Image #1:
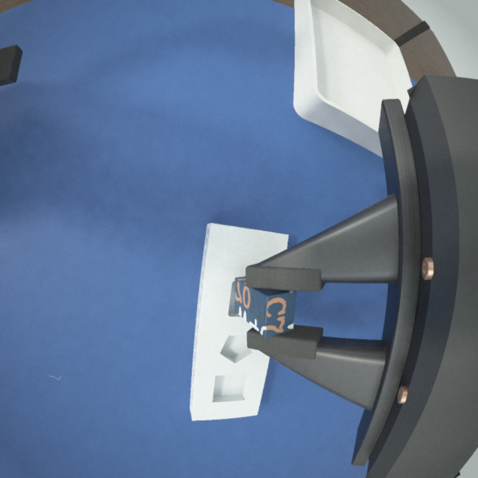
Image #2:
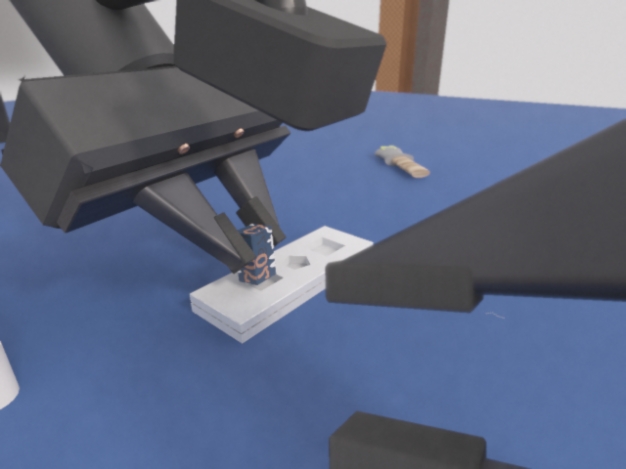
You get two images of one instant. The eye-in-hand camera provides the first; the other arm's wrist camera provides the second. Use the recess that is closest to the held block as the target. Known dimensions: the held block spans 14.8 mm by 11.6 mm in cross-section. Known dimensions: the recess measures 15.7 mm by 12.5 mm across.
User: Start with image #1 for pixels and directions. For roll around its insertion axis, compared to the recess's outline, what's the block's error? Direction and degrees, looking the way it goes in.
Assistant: Counterclockwise 8.7°
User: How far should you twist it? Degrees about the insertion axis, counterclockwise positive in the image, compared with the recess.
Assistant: -8.7
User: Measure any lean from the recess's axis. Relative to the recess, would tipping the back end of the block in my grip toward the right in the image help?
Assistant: No
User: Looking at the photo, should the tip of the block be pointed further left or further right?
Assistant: It should be pointed further right.
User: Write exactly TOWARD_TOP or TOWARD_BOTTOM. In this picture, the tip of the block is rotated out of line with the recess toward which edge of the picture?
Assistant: TOWARD_TOP
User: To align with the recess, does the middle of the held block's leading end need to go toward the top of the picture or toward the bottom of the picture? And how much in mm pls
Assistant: 3.7 mm down
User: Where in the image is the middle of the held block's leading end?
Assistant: (247, 293)
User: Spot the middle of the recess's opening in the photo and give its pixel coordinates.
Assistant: (243, 299)
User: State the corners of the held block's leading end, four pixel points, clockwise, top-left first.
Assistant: (234, 277), (259, 274), (258, 307), (234, 311)
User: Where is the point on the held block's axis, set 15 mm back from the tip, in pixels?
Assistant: (266, 305)
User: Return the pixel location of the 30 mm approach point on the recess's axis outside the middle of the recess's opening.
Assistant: (275, 324)
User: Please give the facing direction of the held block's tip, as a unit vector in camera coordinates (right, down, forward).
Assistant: [-0.42, -0.09, 0.90]
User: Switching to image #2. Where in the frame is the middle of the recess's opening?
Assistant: (263, 279)
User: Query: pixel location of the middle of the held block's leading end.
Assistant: (257, 277)
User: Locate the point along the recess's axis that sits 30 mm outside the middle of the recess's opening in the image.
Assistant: (260, 223)
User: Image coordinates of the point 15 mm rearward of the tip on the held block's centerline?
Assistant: (254, 248)
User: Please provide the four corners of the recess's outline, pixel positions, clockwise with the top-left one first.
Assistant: (242, 282), (266, 269), (284, 277), (260, 291)
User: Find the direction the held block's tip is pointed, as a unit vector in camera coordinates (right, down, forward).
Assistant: [0.07, 0.95, 0.30]
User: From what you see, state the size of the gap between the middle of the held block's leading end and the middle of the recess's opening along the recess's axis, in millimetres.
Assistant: 3.0
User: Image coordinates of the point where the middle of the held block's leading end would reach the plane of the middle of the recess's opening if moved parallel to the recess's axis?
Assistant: (258, 283)
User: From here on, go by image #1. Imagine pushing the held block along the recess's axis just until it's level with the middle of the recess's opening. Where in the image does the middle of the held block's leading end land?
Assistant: (244, 291)
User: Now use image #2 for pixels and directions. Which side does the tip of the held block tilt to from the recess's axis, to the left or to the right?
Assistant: right
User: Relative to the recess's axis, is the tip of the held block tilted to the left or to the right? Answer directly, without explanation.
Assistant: right
